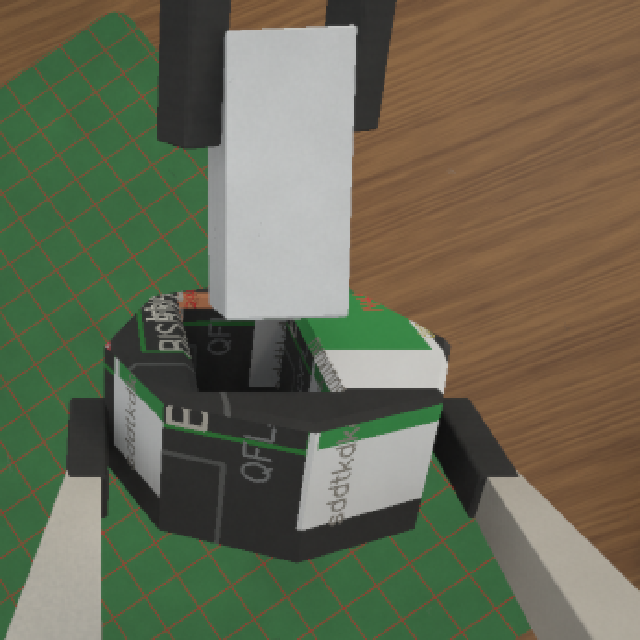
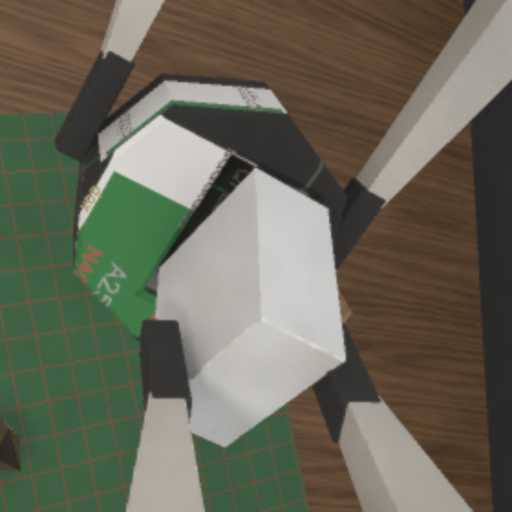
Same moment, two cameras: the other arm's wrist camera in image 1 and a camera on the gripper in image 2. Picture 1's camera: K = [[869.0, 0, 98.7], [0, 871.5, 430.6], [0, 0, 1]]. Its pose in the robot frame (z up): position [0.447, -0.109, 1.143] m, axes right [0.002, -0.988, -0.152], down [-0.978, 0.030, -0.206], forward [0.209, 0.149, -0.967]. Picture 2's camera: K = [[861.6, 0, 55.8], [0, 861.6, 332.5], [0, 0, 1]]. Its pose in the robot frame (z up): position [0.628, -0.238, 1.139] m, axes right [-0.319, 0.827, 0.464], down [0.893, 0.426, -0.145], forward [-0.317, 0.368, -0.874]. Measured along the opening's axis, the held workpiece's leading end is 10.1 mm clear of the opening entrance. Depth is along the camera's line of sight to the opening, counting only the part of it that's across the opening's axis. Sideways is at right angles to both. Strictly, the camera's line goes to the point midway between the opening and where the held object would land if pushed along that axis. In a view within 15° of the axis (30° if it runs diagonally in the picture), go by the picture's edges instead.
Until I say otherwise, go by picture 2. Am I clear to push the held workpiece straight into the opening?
Not yet. Tilt the held workpiece's tail end 13° to the right and 13° toward the viewer, pivoting on its leading end. Turn it 3° anticlockwise, as seen from its tail end. Shift the held workpiece 4 mm to the left and 7 mm away from the viewer. Then guide it straight in.
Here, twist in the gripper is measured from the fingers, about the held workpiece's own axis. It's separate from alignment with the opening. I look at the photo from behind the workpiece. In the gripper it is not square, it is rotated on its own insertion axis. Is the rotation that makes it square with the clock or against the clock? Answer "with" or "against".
against
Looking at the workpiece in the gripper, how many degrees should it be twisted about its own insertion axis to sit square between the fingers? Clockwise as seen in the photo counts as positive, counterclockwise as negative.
-29°
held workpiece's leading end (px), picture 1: [270, 310]
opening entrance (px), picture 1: [249, 339]
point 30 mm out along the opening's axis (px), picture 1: [261, 212]
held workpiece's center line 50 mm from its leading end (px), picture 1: [273, 69]
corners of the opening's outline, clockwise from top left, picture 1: [180, 300], [289, 300], [334, 387], [200, 387]
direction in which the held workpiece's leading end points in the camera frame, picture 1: [0.03, 0.98, 0.21]
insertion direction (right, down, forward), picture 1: [0.00, 0.86, 0.50]
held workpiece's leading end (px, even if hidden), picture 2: [239, 239]
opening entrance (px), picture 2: [227, 248]
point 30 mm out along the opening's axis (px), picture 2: [245, 297]
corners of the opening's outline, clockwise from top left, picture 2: [232, 155], [316, 199], [222, 330], [143, 293]
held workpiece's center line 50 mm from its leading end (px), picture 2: [241, 379]
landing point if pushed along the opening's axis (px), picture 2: [233, 224]
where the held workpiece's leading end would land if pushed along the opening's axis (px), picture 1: [265, 352]
